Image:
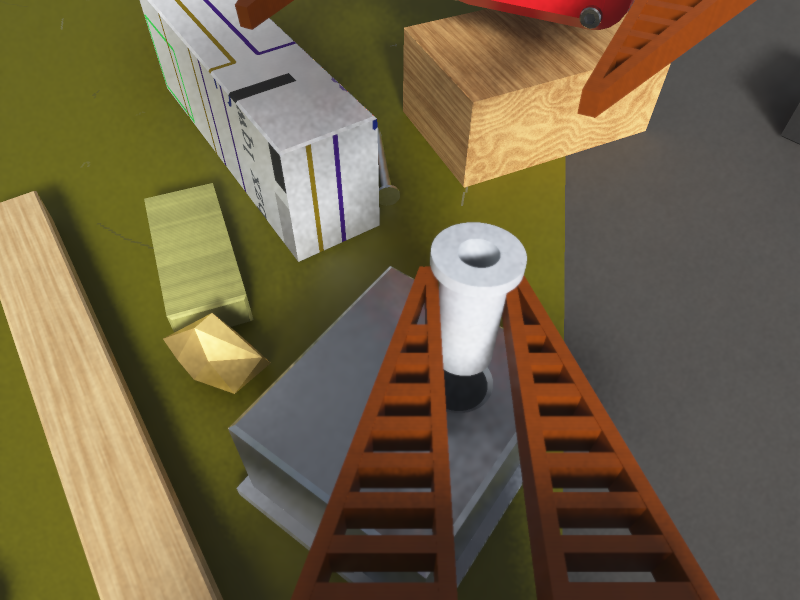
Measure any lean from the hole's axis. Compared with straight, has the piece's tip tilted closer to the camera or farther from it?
Closer to the camera.
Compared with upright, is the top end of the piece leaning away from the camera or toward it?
away
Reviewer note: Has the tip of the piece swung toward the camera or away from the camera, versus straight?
The tip has swung 5° toward the camera.
